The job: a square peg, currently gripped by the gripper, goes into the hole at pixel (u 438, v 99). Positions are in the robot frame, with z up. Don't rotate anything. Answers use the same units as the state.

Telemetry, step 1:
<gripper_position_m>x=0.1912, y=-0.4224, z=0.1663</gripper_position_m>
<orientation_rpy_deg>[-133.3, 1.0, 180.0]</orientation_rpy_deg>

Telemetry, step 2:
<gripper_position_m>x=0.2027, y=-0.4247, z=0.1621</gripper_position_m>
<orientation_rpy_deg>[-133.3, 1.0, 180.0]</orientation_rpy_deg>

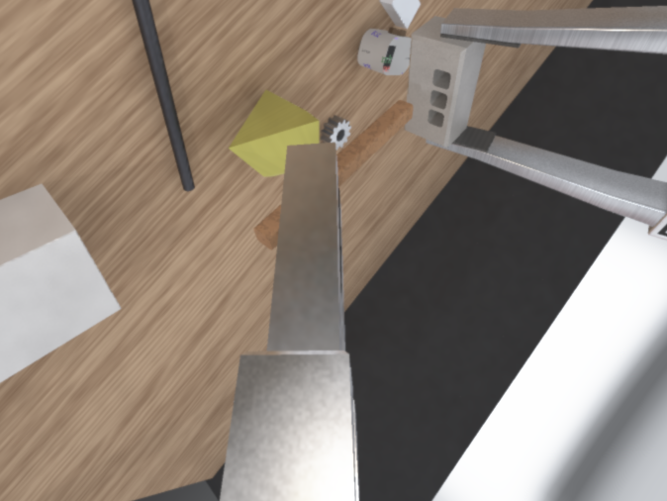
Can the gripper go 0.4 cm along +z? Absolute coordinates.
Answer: x=0.2027, y=-0.4247, z=0.1661

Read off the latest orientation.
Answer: [-133.3, 1.0, 180.0]
